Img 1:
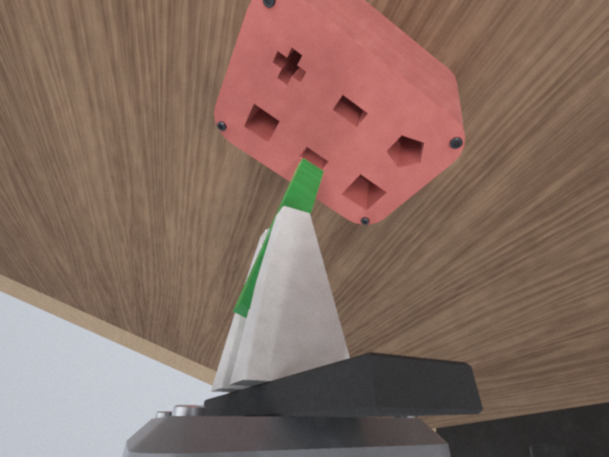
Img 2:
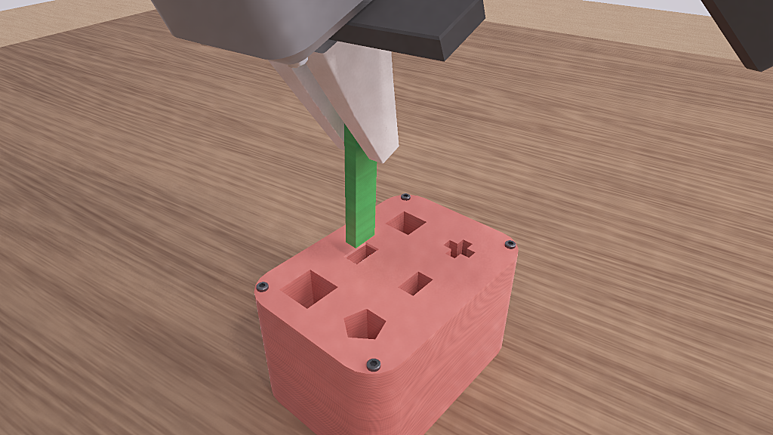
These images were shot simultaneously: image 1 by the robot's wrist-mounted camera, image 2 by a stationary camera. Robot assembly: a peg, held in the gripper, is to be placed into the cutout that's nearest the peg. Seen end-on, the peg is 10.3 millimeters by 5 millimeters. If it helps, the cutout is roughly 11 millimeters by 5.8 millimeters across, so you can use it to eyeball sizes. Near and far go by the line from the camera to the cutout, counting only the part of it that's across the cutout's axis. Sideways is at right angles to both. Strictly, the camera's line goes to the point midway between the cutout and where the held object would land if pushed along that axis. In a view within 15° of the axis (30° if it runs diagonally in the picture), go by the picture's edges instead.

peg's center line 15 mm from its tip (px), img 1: (302, 189)

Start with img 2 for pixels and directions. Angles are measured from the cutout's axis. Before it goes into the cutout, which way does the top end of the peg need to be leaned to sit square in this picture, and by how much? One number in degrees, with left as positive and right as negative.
2°

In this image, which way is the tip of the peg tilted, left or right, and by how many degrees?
Left, 2 degrees
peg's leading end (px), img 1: (310, 168)
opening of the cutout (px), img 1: (314, 159)
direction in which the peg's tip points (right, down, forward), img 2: [-0.04, 0.78, 0.63]
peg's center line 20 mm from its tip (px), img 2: (360, 194)

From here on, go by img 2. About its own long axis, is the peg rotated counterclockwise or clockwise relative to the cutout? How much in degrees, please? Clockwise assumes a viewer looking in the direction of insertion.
counterclockwise, 1 degree
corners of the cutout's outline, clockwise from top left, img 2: (345, 256), (365, 243), (376, 249), (356, 263)
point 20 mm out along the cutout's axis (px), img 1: (300, 187)
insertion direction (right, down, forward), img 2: [0.00, 0.83, 0.56]

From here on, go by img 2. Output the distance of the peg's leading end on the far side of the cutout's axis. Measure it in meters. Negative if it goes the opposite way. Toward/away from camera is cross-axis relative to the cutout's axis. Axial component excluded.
-0.0002
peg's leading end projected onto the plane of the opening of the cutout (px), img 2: (360, 253)
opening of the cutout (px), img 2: (361, 252)

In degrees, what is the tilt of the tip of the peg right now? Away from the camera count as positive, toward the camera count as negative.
+5°

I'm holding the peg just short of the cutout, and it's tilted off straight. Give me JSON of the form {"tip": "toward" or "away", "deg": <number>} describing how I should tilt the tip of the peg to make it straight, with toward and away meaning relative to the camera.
{"tip": "toward", "deg": 5}
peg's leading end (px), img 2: (360, 238)
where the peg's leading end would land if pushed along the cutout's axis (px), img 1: (314, 160)
